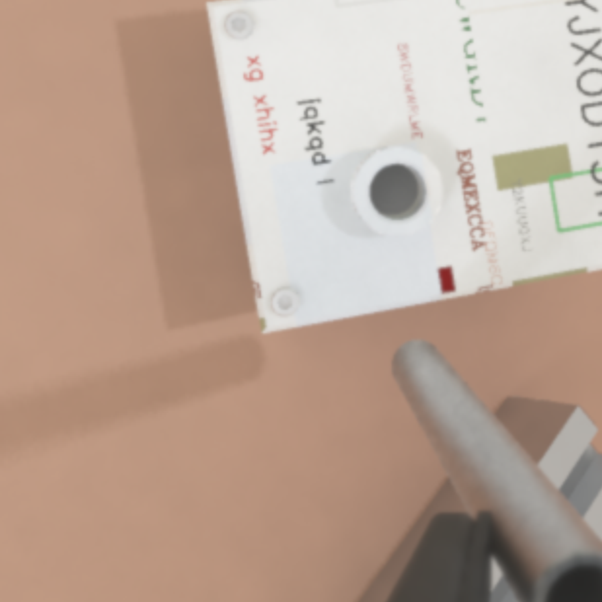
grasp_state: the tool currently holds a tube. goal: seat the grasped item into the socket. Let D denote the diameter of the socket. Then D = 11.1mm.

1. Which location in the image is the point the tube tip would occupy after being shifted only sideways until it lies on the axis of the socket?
(398,191)

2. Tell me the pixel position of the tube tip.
(417,365)

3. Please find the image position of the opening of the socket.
(398,191)

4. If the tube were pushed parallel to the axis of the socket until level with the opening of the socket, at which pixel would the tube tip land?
(416,363)

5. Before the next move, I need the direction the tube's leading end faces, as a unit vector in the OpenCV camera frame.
[-0.24, 0.01, 0.97]

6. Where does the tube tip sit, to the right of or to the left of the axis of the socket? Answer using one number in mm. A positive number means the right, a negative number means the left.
3.6

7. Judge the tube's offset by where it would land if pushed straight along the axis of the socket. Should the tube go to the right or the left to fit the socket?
It should go to the left.

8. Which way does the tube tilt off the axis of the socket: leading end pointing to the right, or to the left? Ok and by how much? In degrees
left, 2°

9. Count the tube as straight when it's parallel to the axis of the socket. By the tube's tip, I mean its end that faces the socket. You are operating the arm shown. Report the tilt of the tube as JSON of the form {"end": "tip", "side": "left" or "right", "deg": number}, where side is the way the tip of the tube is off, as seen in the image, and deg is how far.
{"end": "tip", "side": "left", "deg": 2}

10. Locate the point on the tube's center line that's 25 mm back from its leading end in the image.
(435,391)

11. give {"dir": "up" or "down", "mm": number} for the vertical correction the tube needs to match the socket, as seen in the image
{"dir": "up", "mm": 33.3}

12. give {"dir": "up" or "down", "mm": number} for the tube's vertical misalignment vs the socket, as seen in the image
{"dir": "down", "mm": 33.3}

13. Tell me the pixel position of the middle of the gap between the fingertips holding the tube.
(553,548)

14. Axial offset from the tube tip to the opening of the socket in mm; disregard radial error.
Hard to tell from nearly end-on: about 0 to 8 mm. A side view would settle it.
